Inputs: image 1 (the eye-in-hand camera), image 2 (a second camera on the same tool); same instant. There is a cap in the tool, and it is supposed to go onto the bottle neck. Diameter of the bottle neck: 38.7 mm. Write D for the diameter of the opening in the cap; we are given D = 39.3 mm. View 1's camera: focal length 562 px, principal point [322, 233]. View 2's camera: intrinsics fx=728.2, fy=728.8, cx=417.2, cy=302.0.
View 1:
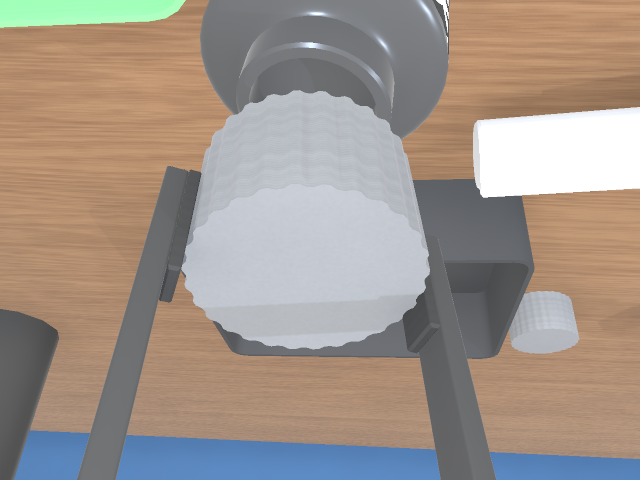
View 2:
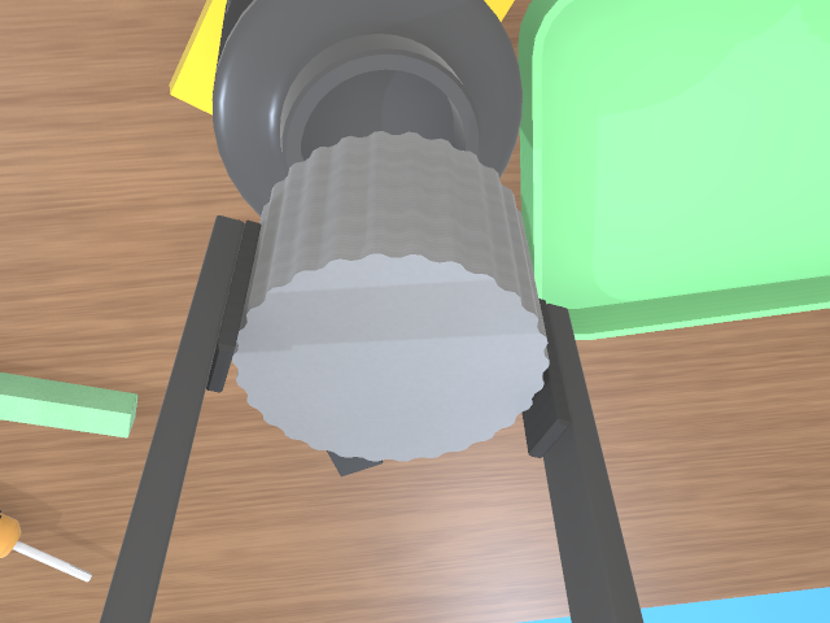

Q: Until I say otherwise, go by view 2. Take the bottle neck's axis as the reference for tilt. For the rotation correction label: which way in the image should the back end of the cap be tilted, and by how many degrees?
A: Right, 11°

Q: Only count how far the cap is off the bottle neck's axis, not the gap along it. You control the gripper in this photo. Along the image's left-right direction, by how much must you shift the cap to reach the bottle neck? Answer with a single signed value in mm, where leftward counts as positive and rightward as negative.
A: -3.9 mm

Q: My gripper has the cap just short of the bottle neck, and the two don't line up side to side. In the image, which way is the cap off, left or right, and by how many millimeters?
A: Left, 3.9 mm

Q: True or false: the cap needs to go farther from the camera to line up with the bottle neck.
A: False

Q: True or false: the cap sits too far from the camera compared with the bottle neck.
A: True

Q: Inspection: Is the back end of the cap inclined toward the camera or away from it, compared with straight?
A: The back end is inclined 7° away from the camera.

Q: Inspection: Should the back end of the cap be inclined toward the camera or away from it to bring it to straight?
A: The back end should be inclined 7° toward the camera.

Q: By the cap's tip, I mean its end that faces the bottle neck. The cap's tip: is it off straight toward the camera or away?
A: Toward, by 7°.
